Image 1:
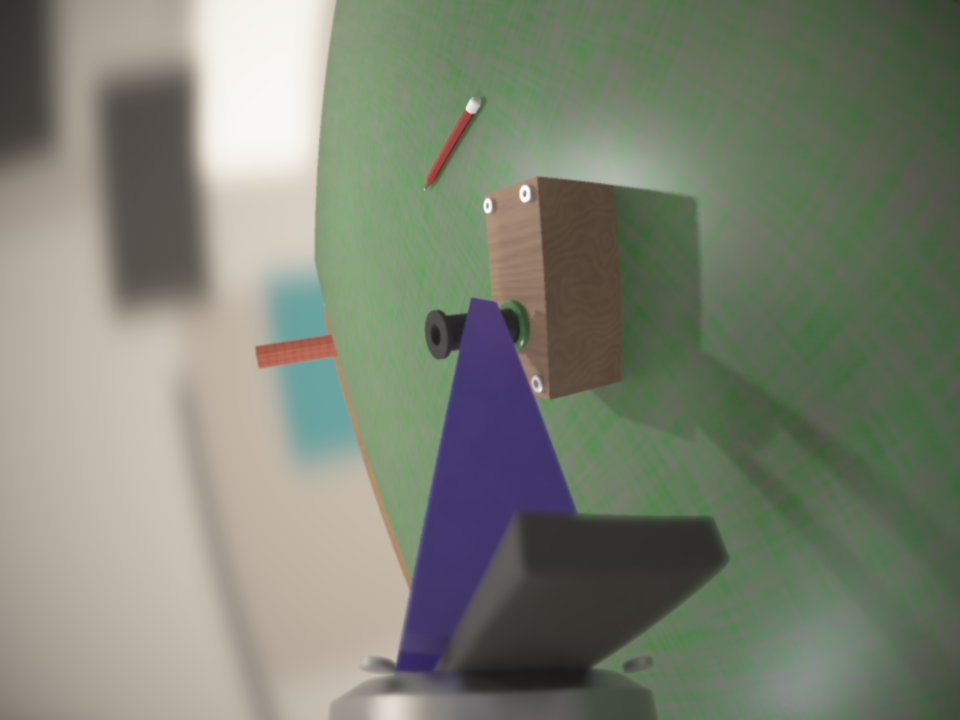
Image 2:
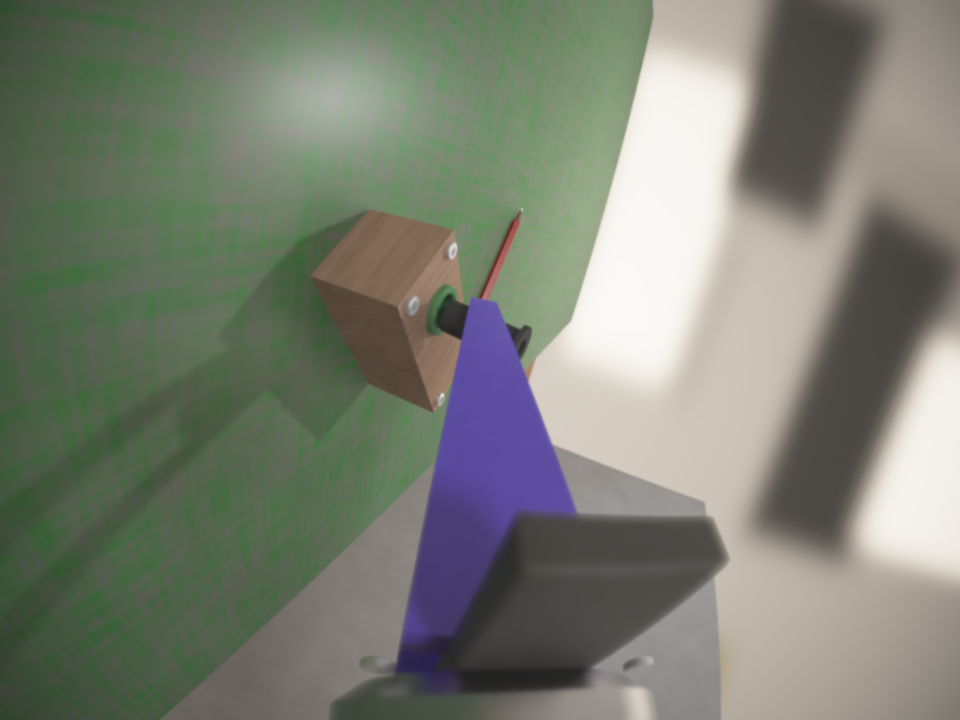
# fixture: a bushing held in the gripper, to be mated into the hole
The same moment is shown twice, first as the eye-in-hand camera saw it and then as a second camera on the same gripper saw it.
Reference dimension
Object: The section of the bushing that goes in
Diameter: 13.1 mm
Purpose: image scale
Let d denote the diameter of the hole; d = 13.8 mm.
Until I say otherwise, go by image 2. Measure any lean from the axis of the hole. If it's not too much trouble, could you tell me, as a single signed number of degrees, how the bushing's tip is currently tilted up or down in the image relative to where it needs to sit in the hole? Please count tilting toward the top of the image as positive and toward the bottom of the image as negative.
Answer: +5°
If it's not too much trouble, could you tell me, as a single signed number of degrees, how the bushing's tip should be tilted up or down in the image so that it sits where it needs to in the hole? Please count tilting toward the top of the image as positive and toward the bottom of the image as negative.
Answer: -5°
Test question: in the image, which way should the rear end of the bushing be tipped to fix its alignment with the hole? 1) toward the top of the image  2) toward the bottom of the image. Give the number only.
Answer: 1
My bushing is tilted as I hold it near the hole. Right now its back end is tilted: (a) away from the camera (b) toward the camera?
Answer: b
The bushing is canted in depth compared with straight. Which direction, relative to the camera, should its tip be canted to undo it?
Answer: Toward the camera
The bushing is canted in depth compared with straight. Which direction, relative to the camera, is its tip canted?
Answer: Away from the camera
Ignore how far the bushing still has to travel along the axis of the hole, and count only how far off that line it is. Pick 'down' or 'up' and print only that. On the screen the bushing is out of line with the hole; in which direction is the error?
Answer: down
